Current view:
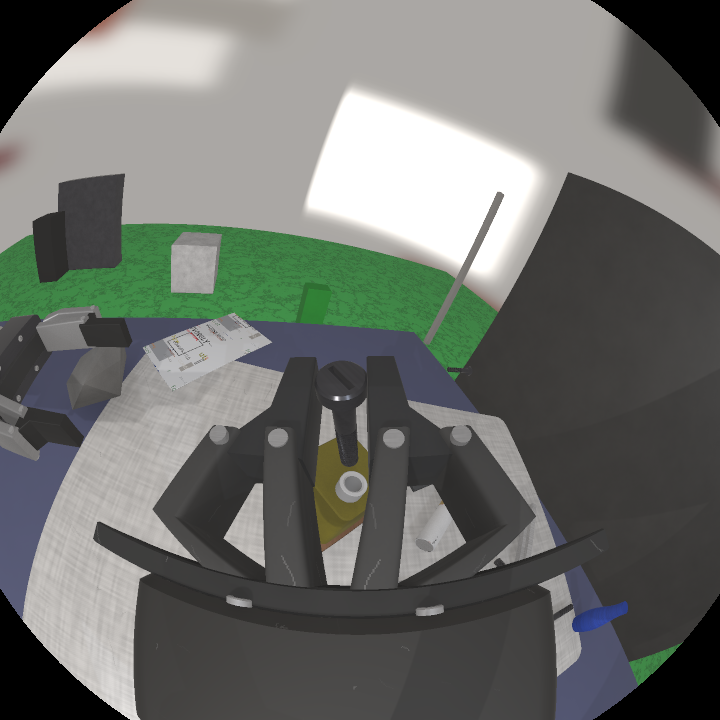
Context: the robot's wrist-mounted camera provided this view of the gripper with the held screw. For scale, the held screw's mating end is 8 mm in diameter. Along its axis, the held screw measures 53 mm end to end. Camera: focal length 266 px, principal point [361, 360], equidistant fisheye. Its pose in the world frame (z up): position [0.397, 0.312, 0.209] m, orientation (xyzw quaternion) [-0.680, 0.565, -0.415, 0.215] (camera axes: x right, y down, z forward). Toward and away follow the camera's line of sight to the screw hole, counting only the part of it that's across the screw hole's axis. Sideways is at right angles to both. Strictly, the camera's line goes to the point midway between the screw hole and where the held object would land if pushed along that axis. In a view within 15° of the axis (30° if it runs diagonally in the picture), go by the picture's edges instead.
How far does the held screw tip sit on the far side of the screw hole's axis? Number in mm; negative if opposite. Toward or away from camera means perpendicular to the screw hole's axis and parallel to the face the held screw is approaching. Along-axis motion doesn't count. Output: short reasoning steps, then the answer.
Tip at [349, 459], screw hole at [353, 483]
Gap along the axis ≈ 24.6 mm
Pushed straight in, it lands at [335, 482]
Its miss has a component of 9.7 px closer to the camera
Scale that way ≈ 1.64 px/mm
Offset = 9.7 / 1.64 = 5.9 mm
Answer: -5.9

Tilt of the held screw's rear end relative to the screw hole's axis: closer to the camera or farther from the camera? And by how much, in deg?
Closer, 15°

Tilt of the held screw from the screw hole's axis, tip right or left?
Right

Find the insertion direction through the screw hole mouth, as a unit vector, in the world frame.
[0.00, 0.00, -1.00]

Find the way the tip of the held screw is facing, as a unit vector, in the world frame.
[0.13, -0.33, -0.94]

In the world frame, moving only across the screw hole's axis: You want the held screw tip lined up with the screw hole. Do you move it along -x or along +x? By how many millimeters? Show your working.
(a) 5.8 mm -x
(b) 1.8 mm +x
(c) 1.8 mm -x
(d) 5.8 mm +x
Move right ≈ 8.1 mm, along [-0.43, -0.90, 0.00]
Move farther from the camera ≈ 5.9 mm, along [0.90, -0.43, 0.00]
x: 8.1 × -0.43 + 5.9 × 0.9 = 1.8 mm
Answer: b

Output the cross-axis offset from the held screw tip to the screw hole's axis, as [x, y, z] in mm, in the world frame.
[1.8, -9.8, 0.0]

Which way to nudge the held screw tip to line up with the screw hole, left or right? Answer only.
Right

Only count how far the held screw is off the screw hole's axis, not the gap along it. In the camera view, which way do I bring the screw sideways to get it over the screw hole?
To the right

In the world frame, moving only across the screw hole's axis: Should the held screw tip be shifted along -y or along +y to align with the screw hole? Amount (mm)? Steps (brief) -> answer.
Move right ≈ 8.1 mm, along [-0.43, -0.90, 0.00]
Move farther from the camera ≈ 5.9 mm, along [0.90, -0.43, 0.00]
y: 8.1 × -0.9 + 5.9 × -0.43 = -9.8 mm
Answer: -y, 9.8 mm

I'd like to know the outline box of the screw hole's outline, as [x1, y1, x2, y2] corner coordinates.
[345, 475, 362, 491]

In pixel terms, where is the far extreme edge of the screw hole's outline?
[357, 476]

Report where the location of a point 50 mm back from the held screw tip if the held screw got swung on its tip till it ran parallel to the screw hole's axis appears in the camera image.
[396, 375]

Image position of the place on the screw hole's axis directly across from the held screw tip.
[370, 459]
